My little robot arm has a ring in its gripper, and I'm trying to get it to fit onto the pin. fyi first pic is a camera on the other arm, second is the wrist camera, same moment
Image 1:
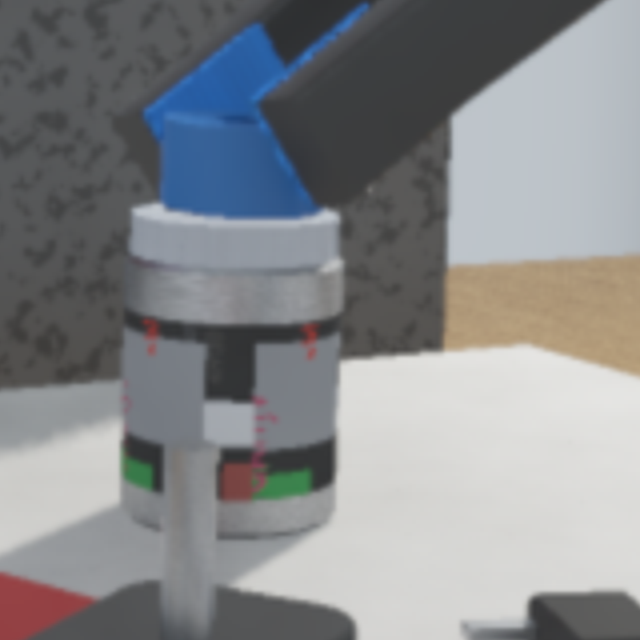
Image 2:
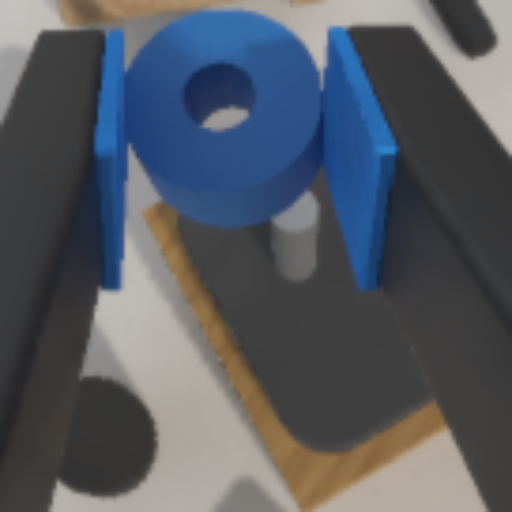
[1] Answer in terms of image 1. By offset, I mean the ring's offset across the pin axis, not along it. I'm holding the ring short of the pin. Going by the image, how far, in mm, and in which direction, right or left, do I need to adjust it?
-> 6.8 mm, left
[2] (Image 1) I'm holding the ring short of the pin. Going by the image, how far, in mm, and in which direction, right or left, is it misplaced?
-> 6.8 mm, right
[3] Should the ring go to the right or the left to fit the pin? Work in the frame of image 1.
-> It should go to the left.
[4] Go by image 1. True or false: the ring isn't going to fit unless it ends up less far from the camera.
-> False
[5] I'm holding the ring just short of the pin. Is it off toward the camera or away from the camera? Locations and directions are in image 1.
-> It's off toward the camera.
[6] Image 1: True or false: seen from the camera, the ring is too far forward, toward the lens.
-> True
